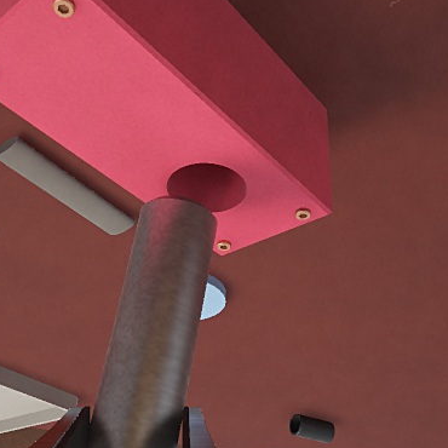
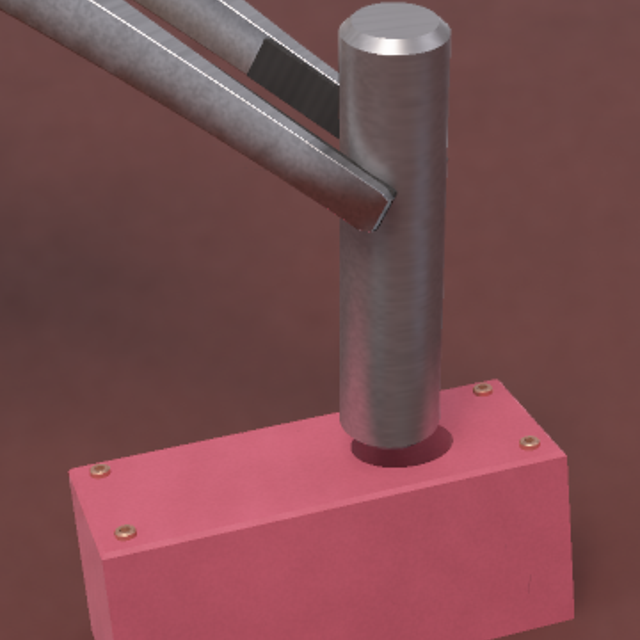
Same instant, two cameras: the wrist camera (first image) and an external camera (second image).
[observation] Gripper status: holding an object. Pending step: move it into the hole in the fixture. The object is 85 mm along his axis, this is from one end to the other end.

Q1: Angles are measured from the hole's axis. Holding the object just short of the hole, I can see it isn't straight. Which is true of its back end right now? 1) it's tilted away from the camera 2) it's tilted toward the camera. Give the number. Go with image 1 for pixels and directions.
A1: 1

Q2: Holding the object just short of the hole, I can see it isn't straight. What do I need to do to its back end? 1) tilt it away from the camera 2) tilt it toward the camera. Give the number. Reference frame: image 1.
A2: 2

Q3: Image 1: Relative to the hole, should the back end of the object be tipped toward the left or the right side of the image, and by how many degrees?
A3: Toward the right side, 6.0 degrees

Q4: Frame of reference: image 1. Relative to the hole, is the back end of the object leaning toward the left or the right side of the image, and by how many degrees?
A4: Toward the left side, 6.0 degrees

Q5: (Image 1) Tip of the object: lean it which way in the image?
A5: Left

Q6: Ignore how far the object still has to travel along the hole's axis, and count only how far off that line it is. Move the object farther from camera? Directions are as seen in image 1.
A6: No

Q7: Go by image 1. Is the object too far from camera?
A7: Yes

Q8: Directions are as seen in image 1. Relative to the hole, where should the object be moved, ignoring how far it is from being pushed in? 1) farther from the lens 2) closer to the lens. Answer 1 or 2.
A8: 2

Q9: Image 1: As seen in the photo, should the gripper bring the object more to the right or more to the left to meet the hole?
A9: It should bring it more to the right.

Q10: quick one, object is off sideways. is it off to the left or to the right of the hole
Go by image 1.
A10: to the left

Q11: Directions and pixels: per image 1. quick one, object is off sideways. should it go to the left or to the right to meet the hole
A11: to the right
